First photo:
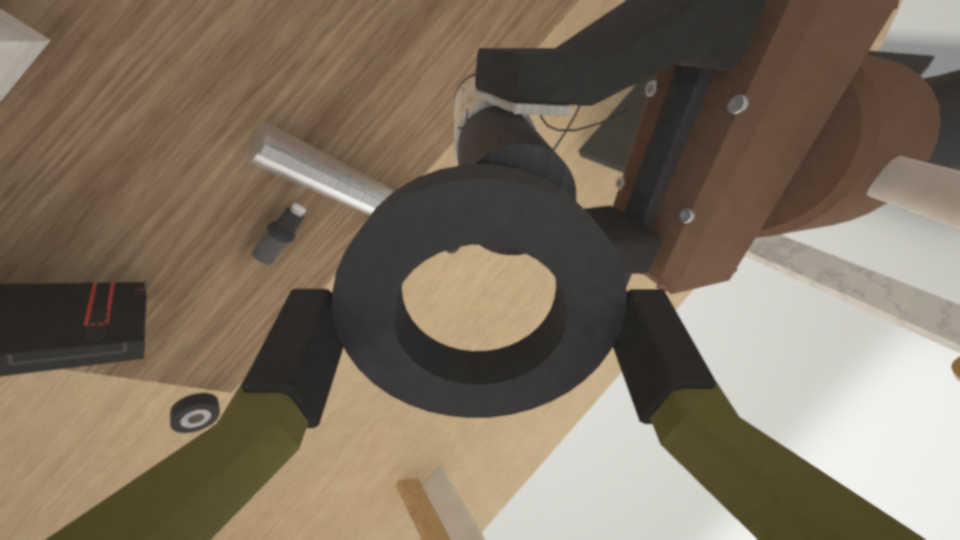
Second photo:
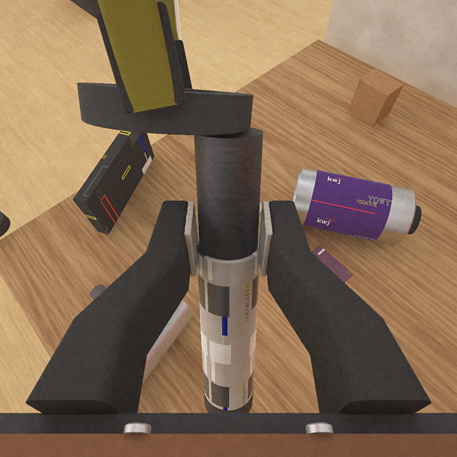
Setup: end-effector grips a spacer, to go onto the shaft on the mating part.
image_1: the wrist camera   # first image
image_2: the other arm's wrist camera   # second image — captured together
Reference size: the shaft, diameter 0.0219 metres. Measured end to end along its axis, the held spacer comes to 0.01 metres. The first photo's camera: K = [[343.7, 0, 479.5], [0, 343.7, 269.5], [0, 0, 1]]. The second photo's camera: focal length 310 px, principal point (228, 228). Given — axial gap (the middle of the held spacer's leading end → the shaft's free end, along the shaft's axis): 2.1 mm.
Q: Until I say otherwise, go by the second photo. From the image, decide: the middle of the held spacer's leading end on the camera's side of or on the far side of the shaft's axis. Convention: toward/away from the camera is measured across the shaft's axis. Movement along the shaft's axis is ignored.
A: far side

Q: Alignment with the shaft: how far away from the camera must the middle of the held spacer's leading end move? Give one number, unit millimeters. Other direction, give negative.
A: -7.1

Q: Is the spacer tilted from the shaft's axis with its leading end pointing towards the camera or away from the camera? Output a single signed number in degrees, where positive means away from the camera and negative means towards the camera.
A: -2

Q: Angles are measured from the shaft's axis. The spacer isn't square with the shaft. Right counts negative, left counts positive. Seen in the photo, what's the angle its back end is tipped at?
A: -4°

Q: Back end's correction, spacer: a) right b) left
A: b

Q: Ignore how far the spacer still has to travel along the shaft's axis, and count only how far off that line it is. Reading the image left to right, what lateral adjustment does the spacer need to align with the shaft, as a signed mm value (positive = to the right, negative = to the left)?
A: +18.6 mm
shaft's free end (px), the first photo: (517, 204)
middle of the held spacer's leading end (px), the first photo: (479, 293)
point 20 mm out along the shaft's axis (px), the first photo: (539, 262)
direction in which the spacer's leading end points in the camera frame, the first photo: [-0.03, -0.49, 0.87]
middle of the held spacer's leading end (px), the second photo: (169, 122)
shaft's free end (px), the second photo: (228, 131)
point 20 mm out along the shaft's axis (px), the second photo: (228, 59)
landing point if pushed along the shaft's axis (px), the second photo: (170, 128)
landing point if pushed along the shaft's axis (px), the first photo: (478, 287)

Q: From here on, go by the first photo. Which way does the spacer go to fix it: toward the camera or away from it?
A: Toward the camera, 16.9 mm.
